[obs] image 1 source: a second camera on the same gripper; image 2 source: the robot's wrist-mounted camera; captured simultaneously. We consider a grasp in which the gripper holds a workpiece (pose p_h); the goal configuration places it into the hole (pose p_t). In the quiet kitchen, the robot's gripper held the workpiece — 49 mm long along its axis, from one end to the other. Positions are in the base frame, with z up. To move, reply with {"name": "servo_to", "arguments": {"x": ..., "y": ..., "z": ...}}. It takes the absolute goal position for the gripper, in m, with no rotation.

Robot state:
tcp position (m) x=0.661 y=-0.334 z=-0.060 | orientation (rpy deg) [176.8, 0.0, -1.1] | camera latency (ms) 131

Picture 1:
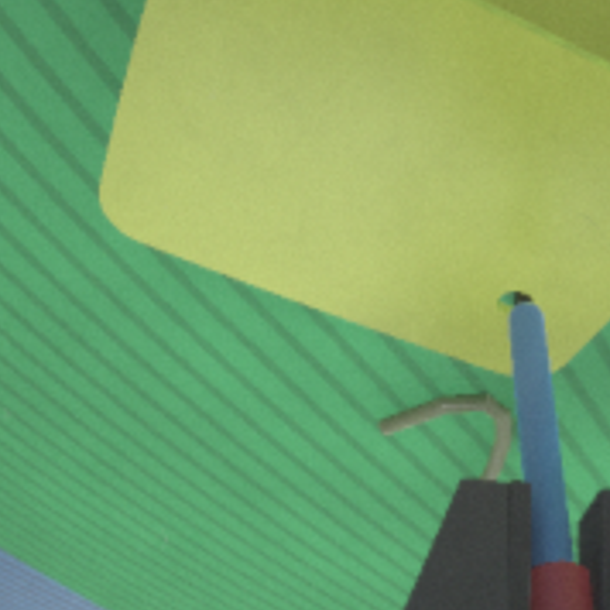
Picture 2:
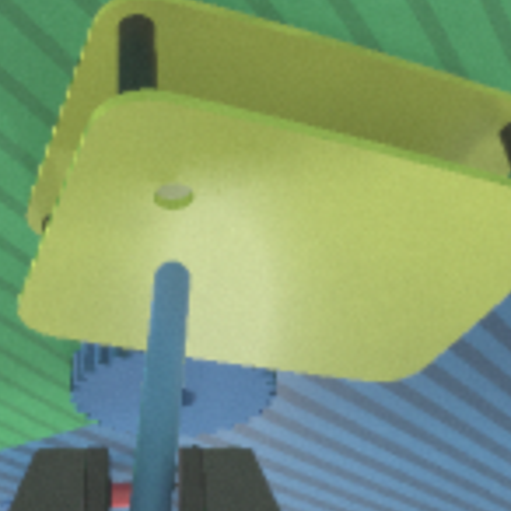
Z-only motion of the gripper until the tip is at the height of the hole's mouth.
{"name": "servo_to", "arguments": {"x": 0.661, "y": -0.334, "z": -0.066}}

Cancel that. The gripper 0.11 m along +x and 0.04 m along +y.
{"name": "servo_to", "arguments": {"x": 0.771, "y": -0.294, "z": -0.060}}
